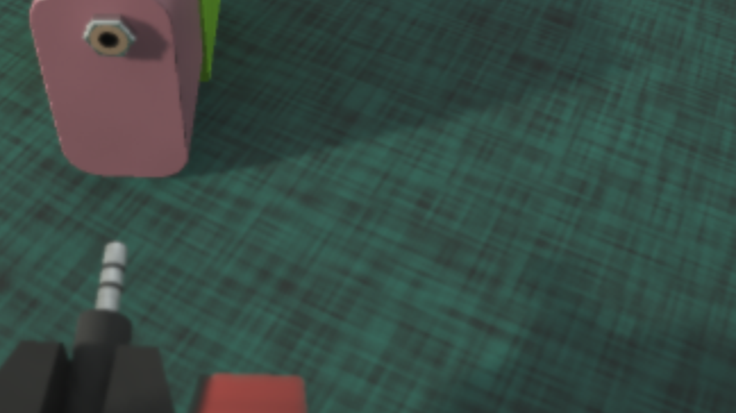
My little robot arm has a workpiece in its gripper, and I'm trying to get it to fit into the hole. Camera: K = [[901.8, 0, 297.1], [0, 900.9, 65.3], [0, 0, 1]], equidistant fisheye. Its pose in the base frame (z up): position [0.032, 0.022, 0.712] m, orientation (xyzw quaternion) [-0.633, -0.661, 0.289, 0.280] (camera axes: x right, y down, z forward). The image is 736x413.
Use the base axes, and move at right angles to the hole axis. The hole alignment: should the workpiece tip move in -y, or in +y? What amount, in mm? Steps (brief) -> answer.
Move right ≈ -8.9 mm, along [-0.02, 0.96, -0.29]
Move away from the camera ≈ -2.9 mm, along [0.01, -0.29, -0.96]
y: -8.9 × 0.96 + -2.9 × -0.29 = -7.7 mm
Answer: 7.7 mm -y
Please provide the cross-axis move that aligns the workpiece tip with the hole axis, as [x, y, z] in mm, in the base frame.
[0.2, -7.7, 5.4]
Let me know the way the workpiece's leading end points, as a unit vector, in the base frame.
[-1.00, -0.04, -0.02]
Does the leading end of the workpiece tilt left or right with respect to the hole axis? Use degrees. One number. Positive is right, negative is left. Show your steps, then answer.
Leading end at (117, 246)
20 mm back along its center line: (100, 359)
If it were straight, that would be at (97, 360)
The difference has a component of 1.9 px right
At about 7.15 px/mm, that's 1.9 / 7.15 = 0.3 mm
Its tail end leans asin(0.3 / 20) = 1° that way, so its leading end points left
Answer: -1
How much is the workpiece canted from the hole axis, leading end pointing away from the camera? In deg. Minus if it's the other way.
+2
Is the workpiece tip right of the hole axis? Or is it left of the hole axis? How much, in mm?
8.9 mm right
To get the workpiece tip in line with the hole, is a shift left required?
yes
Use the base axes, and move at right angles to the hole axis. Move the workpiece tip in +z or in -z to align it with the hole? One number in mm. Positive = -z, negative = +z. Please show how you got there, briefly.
Move right ≈ -8.9 mm, along [-0.02, 0.96, -0.29]
Move away from the camera ≈ -2.9 mm, along [0.01, -0.29, -0.96]
z: -8.9 × -0.29 + -2.9 × -0.96 = 5.4 mm
Answer: -5.4
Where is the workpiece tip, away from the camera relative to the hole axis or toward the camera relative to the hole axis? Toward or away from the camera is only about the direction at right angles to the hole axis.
away
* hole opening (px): (108, 40)
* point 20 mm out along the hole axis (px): (88, 119)
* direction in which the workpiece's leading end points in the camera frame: [0.00, -0.66, 0.75]
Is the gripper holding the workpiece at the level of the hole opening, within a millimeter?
no
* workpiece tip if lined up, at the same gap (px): (62, 223)
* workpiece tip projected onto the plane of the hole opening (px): (153, 62)
